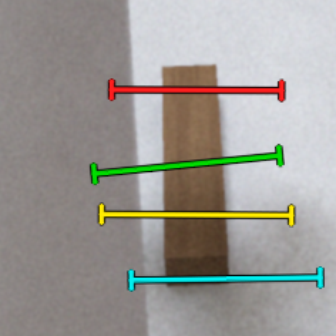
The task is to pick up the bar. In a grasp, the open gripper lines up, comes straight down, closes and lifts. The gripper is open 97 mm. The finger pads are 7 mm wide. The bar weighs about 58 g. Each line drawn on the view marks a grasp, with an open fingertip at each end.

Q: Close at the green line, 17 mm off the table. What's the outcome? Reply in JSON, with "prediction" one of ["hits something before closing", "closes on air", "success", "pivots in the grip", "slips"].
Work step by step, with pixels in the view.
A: Open fingertips: (94, 173) and (279, 155)
Way in: clear.
The fingers overlap it by 7 mm from their tips.
Width at the pads: 30 mm
Once gripped, the pads press on it head-on.
Weight: about 58 g
Center of mass: (193, 168), 1 mm horizontally from the middle of where it's gripped
The pads can hold that.
Answer: {"prediction": "success"}
